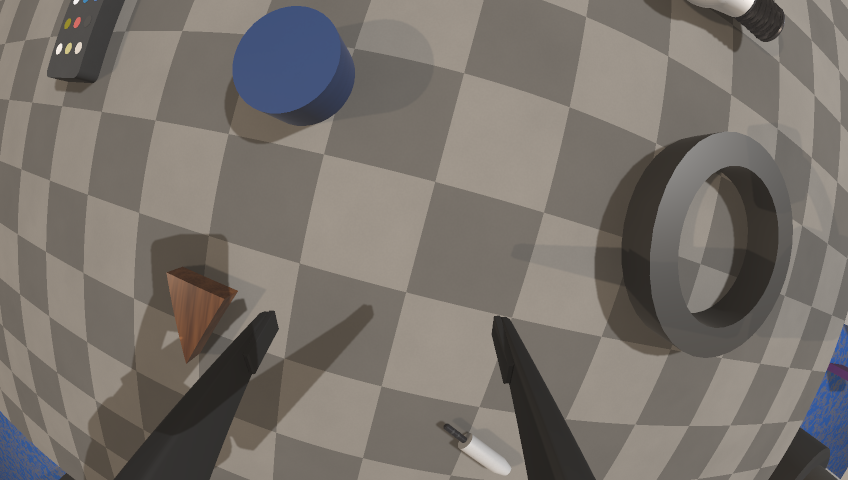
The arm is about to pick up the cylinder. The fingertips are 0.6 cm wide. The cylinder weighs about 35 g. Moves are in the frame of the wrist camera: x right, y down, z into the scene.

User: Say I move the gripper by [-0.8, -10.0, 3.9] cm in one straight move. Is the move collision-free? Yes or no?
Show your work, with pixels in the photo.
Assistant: Path of the gripper's tip: [381, 324] to [376, 32]
Height above the table: 6.6 cm to 1.3 cm
After 7.6 cm, a finger hits the cylinder at [297, 101].
Answer: No
